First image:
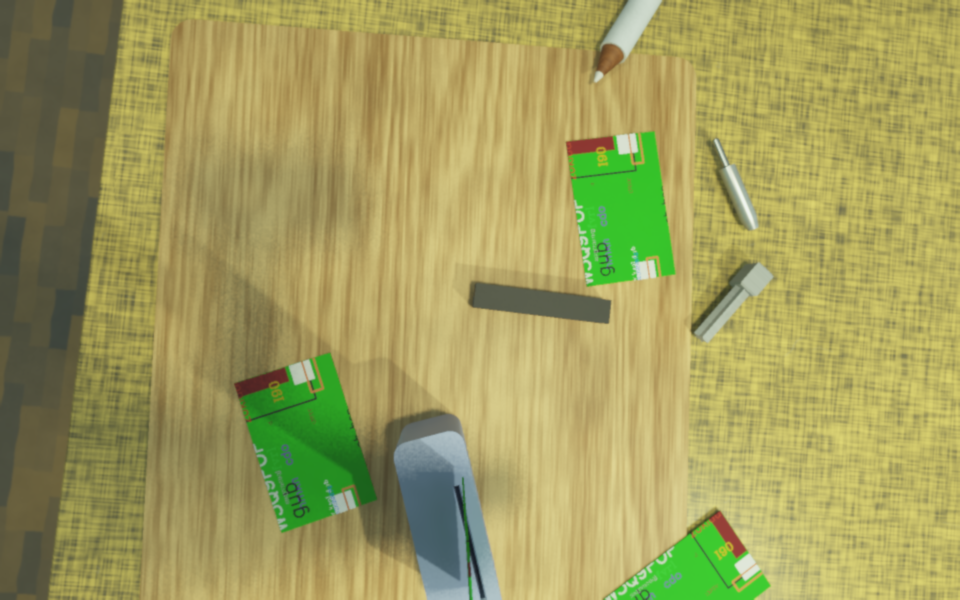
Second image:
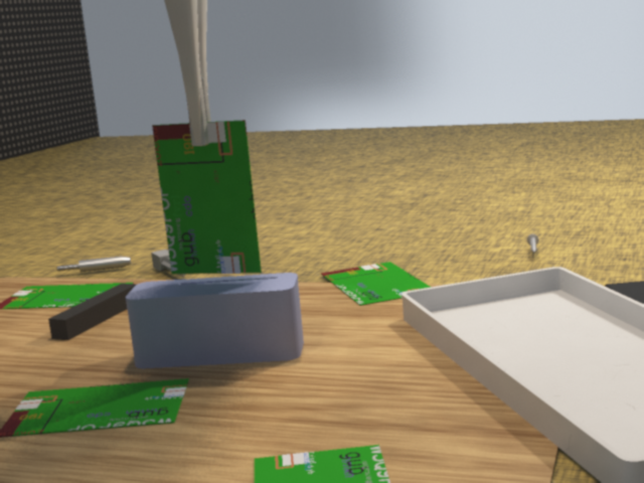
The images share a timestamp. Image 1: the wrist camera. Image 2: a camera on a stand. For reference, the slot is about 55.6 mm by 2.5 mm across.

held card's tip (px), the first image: x=466, y=534
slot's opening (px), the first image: x=469, y=542
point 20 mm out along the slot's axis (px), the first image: x=472, y=564
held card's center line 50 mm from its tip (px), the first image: x=470, y=597
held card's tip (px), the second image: x=216, y=273
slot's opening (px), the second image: x=228, y=280
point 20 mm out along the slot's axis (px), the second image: x=224, y=246
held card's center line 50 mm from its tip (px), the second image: x=205, y=187
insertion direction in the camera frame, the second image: [0.08, 0.97, 0.24]
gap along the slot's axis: 4.7 mm
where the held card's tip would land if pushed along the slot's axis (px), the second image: x=216, y=281
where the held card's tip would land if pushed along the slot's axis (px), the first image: x=465, y=529
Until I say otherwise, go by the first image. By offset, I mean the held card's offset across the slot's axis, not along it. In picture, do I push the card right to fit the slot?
Yes
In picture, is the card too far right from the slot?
No
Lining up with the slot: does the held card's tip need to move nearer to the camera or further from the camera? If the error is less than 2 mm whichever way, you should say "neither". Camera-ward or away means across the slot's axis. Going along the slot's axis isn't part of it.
further
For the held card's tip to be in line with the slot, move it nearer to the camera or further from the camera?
further
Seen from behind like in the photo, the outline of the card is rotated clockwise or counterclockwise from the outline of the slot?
clockwise
